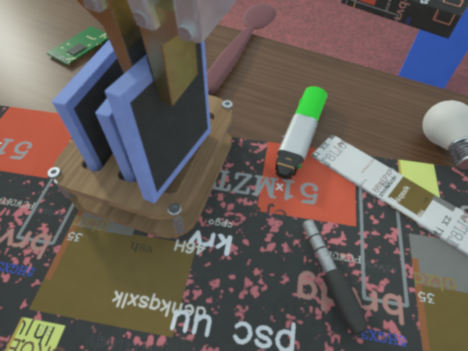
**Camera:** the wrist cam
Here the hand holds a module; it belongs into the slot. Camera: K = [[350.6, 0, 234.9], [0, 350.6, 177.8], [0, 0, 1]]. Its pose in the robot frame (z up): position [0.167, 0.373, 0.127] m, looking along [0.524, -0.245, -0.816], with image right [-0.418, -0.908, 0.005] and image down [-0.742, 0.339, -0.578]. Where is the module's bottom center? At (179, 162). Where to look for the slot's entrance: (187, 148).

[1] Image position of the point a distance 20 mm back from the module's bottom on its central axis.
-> (174, 135)
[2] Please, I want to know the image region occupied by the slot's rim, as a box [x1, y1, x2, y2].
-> [155, 111, 214, 192]
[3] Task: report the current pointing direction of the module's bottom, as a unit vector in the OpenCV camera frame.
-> [-0.01, 0.61, 0.79]
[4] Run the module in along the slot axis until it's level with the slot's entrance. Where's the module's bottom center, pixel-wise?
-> (180, 165)
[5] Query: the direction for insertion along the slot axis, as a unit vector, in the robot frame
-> [0.00, 0.00, -1.00]
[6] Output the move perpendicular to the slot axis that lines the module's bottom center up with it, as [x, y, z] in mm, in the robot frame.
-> [9.9, -7.4, 0.0]
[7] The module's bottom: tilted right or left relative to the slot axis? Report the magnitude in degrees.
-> left, 0.5°
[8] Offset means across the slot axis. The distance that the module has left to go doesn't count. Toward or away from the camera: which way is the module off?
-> Toward the camera
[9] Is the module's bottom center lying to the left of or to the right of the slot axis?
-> left
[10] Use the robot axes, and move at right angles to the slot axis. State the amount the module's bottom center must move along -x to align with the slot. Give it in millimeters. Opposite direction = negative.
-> -9.9
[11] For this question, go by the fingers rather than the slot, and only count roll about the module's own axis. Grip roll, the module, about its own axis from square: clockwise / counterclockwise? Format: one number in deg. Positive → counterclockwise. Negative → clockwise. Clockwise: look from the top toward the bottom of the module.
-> -0.1
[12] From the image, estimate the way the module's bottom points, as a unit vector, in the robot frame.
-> [-0.03, 0.02, -1.00]
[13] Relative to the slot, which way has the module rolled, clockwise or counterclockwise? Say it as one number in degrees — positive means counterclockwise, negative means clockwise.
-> -8.6
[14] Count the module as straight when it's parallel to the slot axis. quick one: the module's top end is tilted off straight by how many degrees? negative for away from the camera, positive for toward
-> -2.0°
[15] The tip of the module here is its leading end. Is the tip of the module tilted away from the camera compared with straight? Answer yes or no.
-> no
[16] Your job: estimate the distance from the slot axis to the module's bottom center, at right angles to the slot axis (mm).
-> 12.4 mm
